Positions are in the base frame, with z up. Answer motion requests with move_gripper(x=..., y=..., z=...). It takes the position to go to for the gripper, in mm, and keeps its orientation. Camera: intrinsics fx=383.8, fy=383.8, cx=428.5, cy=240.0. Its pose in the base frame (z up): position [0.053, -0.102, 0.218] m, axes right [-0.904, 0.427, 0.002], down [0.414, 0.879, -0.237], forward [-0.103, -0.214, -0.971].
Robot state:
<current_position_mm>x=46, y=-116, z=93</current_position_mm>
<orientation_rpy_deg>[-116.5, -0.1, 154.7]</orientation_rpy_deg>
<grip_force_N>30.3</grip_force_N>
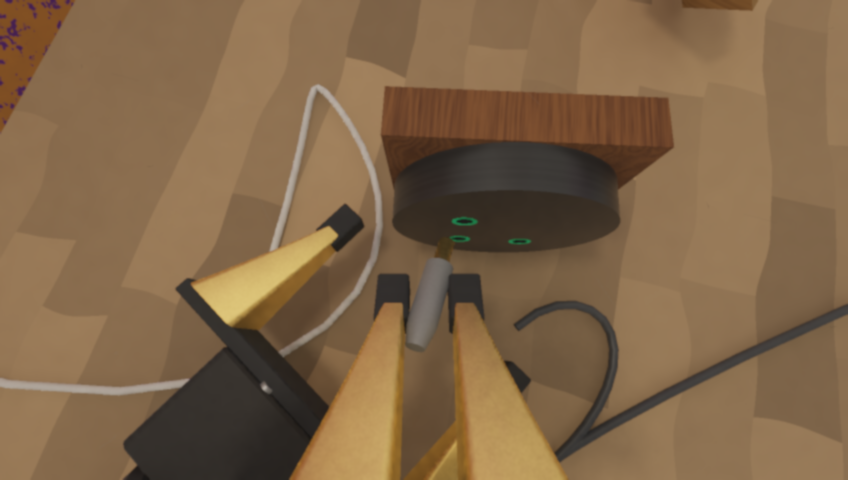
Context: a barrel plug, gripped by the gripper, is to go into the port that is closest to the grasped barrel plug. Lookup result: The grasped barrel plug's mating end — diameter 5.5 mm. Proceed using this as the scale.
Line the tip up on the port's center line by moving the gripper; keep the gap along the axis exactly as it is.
move_gripper(x=41, y=-113, z=93)

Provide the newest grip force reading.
30.3 N
